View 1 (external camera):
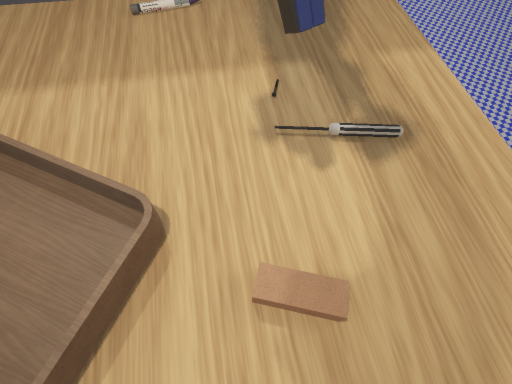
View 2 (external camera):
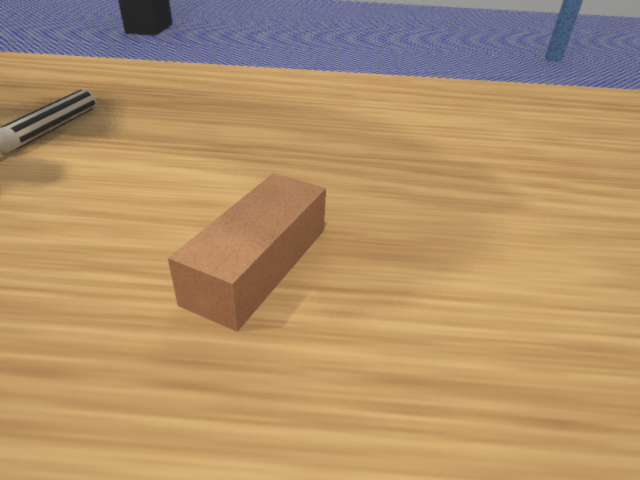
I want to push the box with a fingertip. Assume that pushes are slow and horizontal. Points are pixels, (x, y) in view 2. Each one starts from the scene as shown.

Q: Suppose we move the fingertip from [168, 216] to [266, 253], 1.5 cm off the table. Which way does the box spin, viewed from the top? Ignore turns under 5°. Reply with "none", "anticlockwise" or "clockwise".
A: anticlockwise

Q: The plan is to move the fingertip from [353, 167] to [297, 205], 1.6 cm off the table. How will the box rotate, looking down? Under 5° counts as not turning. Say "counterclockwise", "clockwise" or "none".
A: none

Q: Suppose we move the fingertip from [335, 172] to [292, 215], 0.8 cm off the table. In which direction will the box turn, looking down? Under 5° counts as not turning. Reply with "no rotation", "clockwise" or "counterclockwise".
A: no rotation

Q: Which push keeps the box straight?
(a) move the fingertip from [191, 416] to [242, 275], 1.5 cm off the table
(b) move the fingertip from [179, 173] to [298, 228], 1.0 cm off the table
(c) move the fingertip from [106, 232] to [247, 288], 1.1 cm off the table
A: (a)

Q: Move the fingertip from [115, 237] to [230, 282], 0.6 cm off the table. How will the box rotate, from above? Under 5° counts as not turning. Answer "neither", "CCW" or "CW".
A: CCW

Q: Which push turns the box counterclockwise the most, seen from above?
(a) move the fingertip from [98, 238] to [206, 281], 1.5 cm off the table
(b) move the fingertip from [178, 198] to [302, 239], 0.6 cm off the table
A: (a)

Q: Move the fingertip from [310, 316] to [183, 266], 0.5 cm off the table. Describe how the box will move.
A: It slides, and turns clockwise by about 60° (seen from above).

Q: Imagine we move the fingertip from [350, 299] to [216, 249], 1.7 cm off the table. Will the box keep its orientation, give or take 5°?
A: No

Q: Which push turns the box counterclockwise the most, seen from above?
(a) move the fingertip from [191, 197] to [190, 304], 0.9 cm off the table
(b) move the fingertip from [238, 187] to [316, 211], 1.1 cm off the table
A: (a)

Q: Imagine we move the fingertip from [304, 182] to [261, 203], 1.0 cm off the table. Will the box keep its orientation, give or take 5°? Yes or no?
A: No

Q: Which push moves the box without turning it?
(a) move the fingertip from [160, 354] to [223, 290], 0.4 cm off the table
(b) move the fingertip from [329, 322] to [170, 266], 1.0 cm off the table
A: (a)
